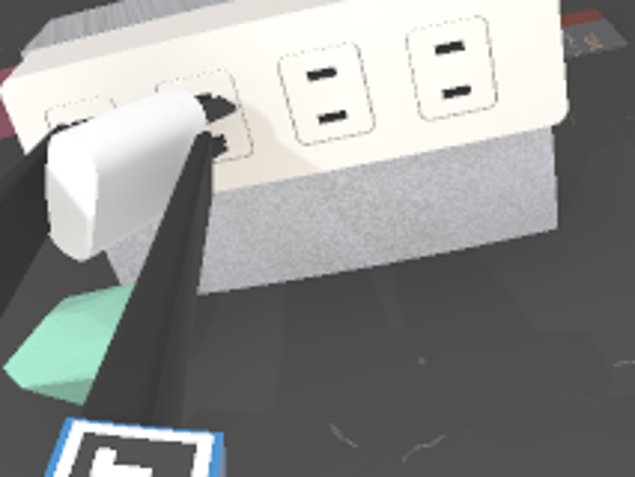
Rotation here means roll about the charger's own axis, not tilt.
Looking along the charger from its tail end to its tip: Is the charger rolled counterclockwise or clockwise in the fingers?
Clockwise
